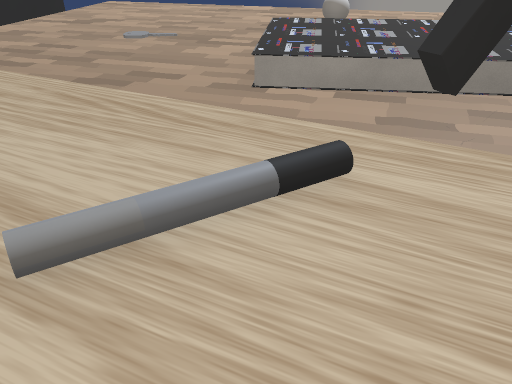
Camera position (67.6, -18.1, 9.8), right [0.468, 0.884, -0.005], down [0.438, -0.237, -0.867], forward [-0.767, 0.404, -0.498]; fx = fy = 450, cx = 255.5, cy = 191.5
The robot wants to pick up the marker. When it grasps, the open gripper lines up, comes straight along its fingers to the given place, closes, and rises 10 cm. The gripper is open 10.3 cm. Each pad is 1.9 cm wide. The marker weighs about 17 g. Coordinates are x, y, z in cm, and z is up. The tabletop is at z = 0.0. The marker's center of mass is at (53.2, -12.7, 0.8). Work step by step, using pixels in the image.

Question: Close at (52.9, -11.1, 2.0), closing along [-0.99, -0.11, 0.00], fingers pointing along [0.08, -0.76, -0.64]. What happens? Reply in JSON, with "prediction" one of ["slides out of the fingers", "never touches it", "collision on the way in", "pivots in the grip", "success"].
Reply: Open fingertips: (181, 122) and (324, 218)
Their height above the table: 2.0 cm
Way in: clear.
The fingers overlap it by 0.6 cm from their tips.
They meet a corner or a slope.
That's too steep for friction to hold.
Answer: {"prediction": "slides out of the fingers"}
